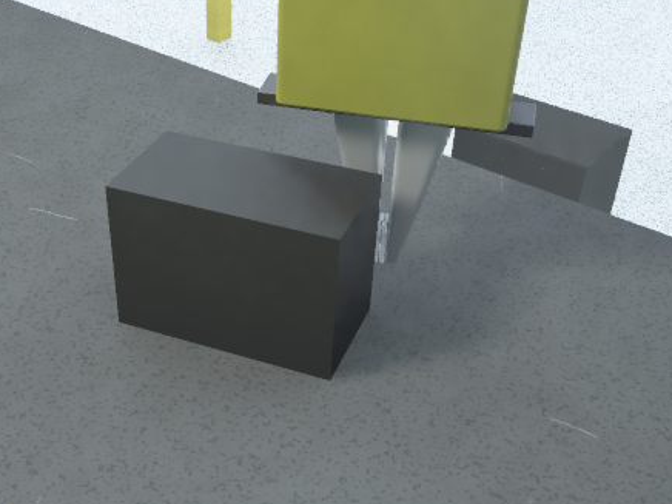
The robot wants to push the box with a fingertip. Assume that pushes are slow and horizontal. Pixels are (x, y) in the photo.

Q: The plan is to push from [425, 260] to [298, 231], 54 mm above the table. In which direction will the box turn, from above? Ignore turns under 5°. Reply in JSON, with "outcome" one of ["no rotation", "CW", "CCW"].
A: {"outcome": "no rotation"}
